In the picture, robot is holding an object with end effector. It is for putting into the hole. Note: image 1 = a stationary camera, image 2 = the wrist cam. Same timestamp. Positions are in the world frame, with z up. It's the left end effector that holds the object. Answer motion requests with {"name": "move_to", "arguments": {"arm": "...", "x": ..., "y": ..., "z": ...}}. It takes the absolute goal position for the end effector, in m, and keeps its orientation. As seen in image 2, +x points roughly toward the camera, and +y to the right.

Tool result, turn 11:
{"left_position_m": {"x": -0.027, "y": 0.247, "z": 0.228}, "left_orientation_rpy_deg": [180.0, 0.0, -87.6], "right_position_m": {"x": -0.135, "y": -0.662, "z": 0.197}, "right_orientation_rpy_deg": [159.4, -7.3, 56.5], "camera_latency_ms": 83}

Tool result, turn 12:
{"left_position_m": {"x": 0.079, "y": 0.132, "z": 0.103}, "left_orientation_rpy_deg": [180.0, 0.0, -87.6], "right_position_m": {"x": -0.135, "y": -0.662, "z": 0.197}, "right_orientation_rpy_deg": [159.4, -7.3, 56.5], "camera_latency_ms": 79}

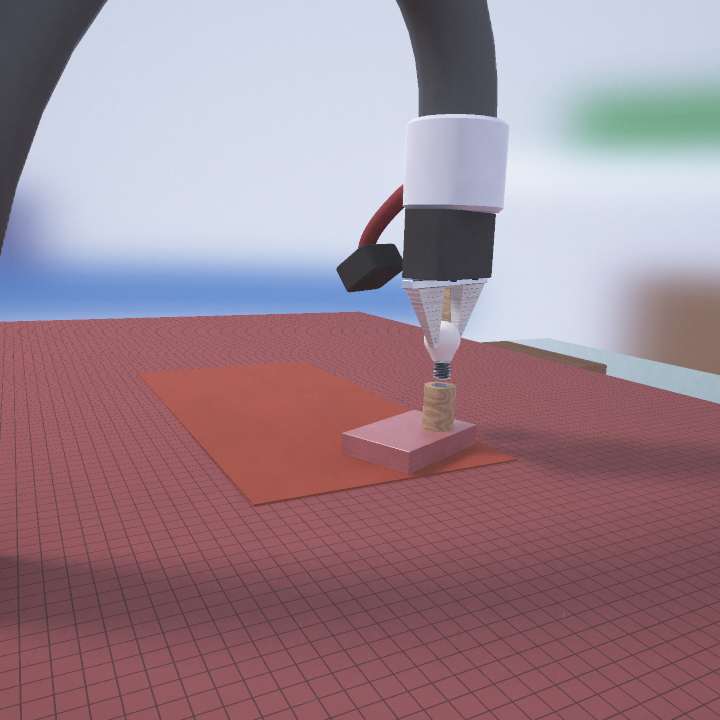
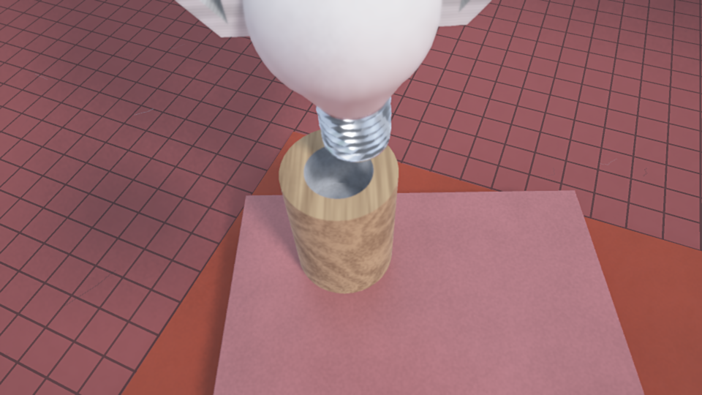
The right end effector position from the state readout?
{"x": -0.135, "y": -0.662, "z": 0.197}
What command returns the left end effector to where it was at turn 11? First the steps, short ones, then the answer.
Now at {"x": 0.079, "y": 0.132, "z": 0.103}
Move by {"x": -0.106, "y": 0.115, "z": 0.125}
x: 0.079 - 0.106 = -0.027
y: 0.132 + 0.115 = 0.247
z: 0.103 + 0.125 = 0.228
=> {"name": "move_to", "arguments": {"arm": "left", "x": -0.027, "y": 0.247, "z": 0.228}}
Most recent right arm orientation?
[159.4, -7.3, 56.5]
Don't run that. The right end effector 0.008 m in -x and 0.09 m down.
{"name": "move_to", "arguments": {"arm": "right", "x": -0.143, "y": -0.662, "z": 0.107}}
